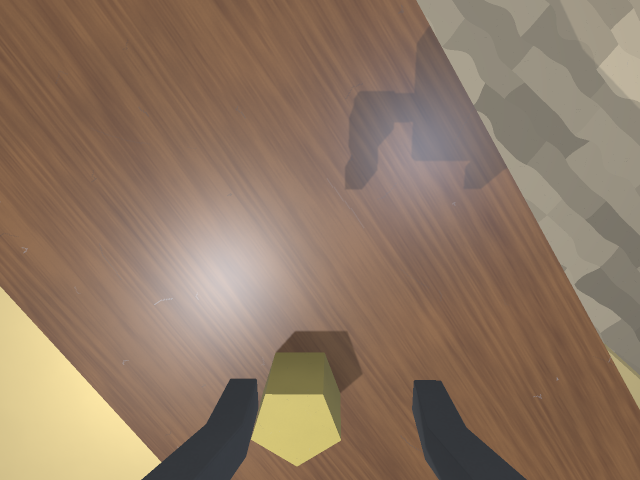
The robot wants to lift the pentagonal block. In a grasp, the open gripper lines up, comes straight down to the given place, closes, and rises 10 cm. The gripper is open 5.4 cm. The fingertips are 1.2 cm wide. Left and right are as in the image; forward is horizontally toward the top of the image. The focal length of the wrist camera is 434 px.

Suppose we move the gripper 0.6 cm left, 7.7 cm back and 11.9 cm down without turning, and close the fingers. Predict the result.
A finger hits the pentagonal block on the way in.

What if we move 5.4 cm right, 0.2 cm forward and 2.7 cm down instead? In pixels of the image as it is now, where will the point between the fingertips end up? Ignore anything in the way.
[468, 350]

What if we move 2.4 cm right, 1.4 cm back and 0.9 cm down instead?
[398, 413]
